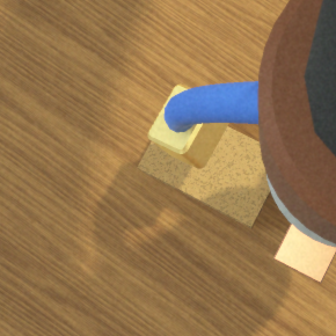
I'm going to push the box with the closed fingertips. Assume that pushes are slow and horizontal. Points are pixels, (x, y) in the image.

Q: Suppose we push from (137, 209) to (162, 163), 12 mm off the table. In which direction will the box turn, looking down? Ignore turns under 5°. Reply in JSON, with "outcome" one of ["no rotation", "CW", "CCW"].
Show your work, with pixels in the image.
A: In the image, it goes mostly up.
The center of mass is at (214, 165).
The push's line passes left of the center of mass.
Pushing up, left of the center of mass, turns it clockwise.
Answer: {"outcome": "CW"}
